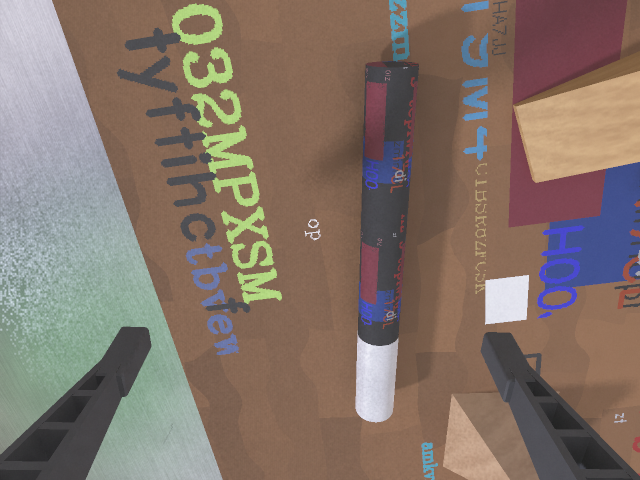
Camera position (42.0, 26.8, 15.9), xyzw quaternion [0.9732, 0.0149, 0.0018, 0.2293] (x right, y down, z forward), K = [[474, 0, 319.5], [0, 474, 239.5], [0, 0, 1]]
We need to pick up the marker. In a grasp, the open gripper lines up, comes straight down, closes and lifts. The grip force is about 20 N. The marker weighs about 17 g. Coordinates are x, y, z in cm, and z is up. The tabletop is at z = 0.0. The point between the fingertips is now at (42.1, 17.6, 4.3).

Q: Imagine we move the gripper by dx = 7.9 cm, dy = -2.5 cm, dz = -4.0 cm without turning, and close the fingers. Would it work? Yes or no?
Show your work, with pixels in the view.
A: Open fingertips: (386, 329) and (633, 333)
Their height above the table: 0.3 cm
Way in: a finger hits the marker at (380, 345).
Answer: No

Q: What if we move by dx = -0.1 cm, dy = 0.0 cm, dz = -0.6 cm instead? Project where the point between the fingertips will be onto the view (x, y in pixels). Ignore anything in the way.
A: (313, 328)

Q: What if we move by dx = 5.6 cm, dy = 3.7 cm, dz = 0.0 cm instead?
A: (527, 234)

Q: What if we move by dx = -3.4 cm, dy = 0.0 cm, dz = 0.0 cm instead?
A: (204, 336)

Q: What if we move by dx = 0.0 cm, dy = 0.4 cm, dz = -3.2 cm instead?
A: (317, 273)
